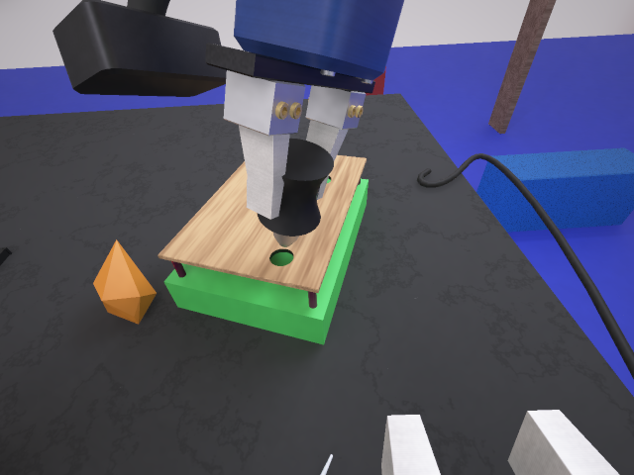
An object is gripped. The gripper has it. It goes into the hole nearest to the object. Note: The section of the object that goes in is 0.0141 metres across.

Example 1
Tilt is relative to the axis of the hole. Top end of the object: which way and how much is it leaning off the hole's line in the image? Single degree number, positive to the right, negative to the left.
10.8°
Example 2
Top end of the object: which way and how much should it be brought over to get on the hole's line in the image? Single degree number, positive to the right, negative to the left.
-10.8°
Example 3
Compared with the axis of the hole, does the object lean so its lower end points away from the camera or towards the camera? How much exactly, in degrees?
6.0° away
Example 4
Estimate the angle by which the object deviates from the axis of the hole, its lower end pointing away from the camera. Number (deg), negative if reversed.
6.0
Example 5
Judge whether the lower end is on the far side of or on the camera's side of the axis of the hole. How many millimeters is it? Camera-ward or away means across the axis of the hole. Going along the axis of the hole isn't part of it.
1 mm to the far side
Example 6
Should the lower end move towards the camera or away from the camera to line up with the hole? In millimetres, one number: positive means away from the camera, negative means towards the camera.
-1
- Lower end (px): (284, 242)
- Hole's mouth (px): (281, 257)
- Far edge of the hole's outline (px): (280, 248)
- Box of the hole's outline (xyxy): [269, 248, 293, 266]
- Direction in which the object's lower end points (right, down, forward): [-0.17, 0.68, 0.71]
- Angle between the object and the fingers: 17.4°
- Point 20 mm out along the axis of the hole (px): (277, 231)
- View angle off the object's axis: 42.5°
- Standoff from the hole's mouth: 10 mm
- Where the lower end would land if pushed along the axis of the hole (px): (286, 255)
